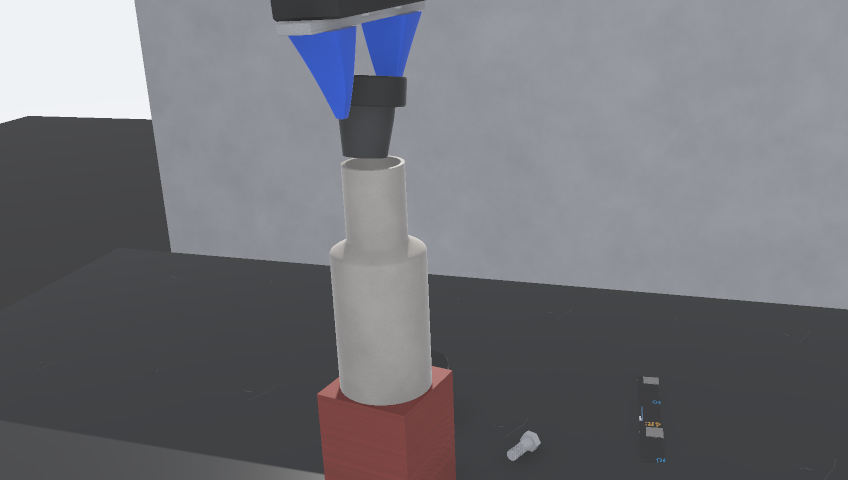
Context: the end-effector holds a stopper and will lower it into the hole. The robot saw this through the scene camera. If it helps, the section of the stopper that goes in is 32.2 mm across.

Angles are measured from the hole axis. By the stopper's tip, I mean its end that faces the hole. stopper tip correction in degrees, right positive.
5
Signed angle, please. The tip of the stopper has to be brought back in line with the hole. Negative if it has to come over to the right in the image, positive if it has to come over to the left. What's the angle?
-5°
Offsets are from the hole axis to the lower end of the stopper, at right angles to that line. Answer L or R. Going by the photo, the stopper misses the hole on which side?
L
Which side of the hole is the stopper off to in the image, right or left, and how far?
Left, 4.1 mm
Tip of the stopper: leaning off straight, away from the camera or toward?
Toward
